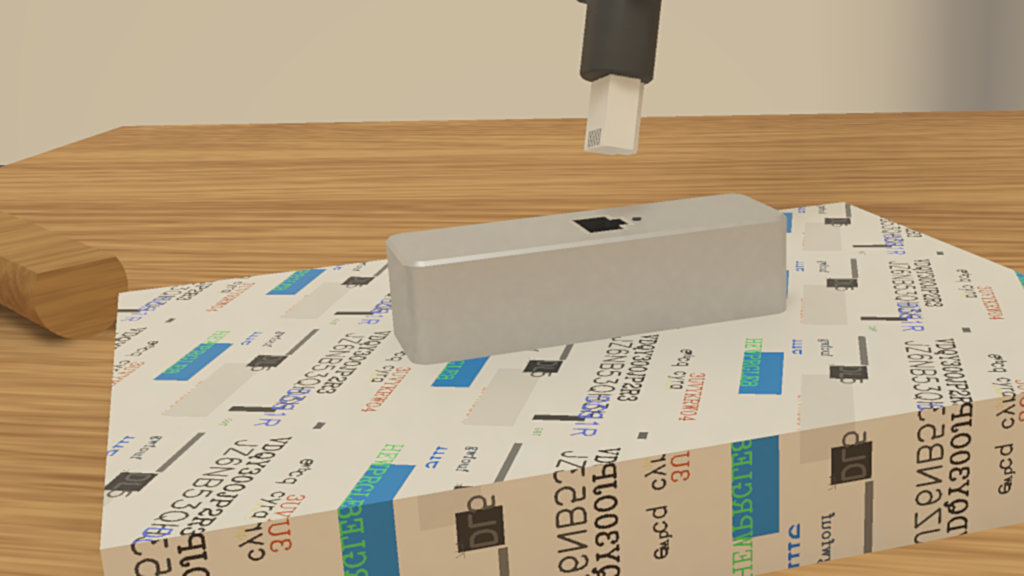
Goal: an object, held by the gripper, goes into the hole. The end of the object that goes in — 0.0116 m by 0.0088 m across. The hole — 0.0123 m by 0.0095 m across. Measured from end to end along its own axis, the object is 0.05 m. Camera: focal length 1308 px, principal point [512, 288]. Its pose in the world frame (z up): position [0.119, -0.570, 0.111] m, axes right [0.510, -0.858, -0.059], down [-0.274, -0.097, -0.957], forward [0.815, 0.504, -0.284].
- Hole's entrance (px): [597, 224]
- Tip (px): [608, 151]
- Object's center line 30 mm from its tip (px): [623, 8]
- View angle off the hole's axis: 76 deg
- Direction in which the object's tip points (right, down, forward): [-0.11, 0.99, -0.01]
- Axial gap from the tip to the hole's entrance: 1.40 cm
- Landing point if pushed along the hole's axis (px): [610, 216]
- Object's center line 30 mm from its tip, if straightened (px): [602, 4]
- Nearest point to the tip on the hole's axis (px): [594, 158]
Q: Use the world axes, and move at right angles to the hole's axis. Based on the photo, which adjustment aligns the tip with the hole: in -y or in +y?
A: -y
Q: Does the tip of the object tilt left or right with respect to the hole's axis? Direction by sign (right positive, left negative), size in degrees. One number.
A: -8
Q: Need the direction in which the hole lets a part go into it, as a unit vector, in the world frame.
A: [0.00, 0.00, -1.00]
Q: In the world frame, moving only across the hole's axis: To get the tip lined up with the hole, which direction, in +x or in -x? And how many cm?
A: -x, 0.75 cm
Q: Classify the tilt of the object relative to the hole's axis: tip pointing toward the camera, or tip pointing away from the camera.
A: Toward
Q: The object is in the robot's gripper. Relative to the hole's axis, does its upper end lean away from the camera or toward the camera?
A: Away
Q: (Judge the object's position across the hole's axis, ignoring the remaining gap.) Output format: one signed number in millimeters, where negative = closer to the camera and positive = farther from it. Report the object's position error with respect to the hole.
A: 7.0
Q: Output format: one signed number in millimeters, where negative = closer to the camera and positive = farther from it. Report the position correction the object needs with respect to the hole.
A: -7.0
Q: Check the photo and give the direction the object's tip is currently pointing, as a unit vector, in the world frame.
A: [-0.34, -0.01, -0.94]
